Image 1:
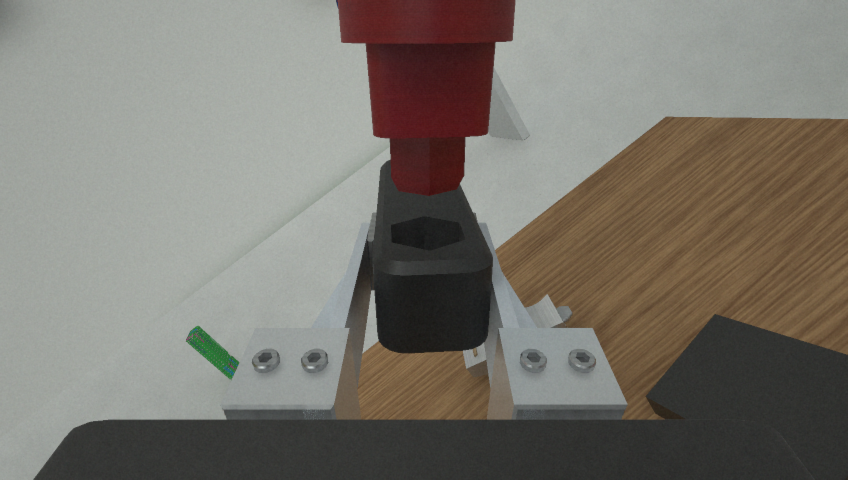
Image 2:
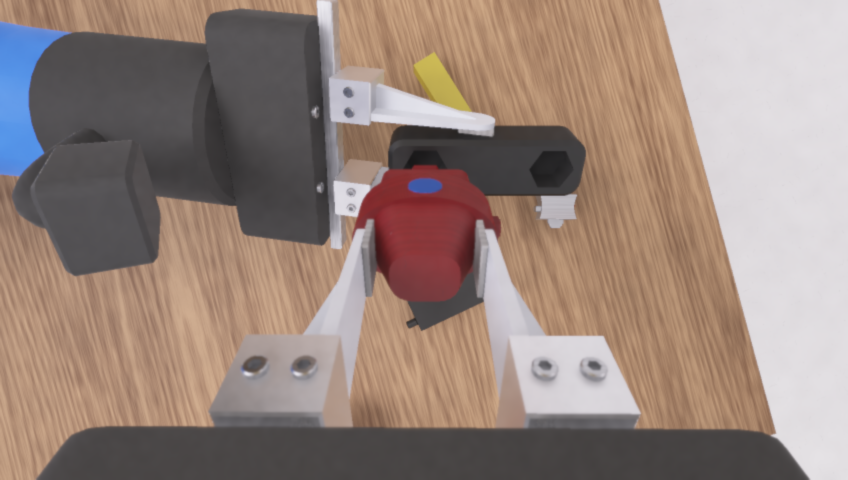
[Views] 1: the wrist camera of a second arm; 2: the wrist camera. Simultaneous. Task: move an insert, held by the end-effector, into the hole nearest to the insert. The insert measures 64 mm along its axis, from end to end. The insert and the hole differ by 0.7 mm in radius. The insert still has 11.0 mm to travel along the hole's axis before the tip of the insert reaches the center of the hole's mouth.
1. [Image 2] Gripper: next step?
It's lined up and straight, so slide it straight in.
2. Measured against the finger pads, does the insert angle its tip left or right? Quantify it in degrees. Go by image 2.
0 degrees
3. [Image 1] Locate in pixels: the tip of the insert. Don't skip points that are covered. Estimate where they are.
(426, 184)
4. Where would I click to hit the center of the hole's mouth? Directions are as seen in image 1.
(426, 231)
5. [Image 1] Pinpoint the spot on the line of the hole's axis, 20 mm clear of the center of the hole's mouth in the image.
(426, 142)
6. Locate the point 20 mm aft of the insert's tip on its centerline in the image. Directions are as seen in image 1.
(425, 85)
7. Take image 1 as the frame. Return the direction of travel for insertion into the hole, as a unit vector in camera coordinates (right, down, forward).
[0.01, 0.90, 0.43]
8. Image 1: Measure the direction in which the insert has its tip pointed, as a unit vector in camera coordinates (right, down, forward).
[0.01, 0.90, 0.43]
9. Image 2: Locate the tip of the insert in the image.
(425, 180)
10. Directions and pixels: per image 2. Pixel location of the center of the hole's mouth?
(425, 169)
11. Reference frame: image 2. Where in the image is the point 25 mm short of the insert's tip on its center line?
(425, 210)
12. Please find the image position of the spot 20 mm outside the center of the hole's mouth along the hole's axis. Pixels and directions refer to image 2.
(425, 190)
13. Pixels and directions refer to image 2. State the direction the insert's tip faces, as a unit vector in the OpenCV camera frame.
[0.00, -0.53, 0.85]
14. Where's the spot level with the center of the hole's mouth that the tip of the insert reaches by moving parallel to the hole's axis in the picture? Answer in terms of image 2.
(425, 169)
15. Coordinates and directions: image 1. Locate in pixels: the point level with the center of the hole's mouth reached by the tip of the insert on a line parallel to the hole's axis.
(426, 231)
